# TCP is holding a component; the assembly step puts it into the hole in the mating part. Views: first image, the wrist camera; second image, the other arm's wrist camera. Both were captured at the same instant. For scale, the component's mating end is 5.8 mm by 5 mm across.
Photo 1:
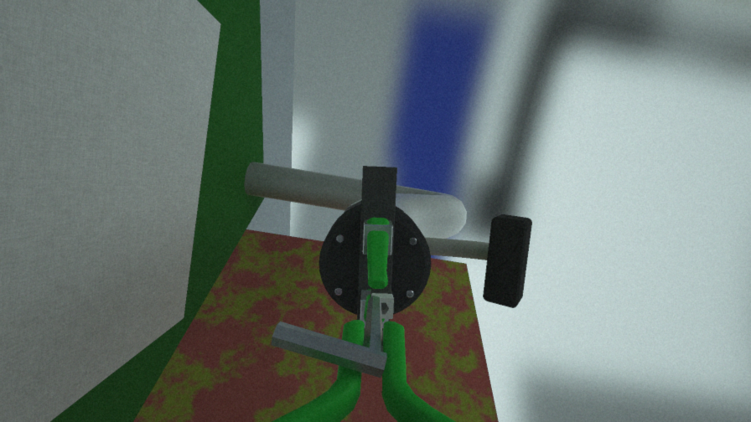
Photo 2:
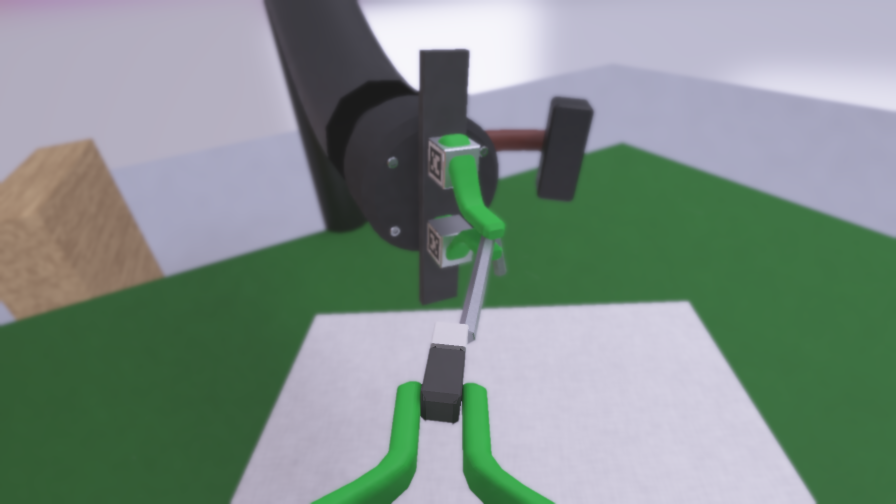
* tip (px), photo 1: (374, 301)
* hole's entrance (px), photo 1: (382, 308)
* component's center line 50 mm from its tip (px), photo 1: (373, 337)
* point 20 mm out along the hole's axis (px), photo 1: (384, 324)
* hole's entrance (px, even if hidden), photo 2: (450, 336)
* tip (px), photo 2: (465, 337)
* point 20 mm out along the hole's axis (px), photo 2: (458, 290)
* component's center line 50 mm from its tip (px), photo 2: (486, 247)
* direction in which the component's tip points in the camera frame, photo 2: [-0.18, 0.49, -0.85]
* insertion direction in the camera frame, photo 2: [-0.11, 0.53, -0.84]
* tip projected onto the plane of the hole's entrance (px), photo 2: (464, 347)
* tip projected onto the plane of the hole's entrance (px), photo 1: (374, 299)

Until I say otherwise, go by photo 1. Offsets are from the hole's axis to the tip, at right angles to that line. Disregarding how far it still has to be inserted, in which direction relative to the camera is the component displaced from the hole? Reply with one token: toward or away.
toward

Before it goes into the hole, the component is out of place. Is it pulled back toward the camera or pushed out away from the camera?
Pulled back

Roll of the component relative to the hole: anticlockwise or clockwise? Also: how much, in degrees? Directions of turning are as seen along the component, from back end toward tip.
clockwise, 14.1°

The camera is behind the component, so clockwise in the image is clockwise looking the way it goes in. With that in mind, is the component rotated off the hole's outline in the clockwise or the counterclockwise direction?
It's rotated off in the clockwise direction.

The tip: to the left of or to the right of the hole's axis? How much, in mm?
left, 3 mm

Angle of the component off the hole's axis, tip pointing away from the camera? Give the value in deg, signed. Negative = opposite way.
4.5

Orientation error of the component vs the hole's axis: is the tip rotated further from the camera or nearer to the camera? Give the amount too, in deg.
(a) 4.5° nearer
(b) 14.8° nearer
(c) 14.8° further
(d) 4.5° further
d

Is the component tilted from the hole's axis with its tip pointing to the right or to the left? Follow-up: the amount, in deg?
right, 1.2°
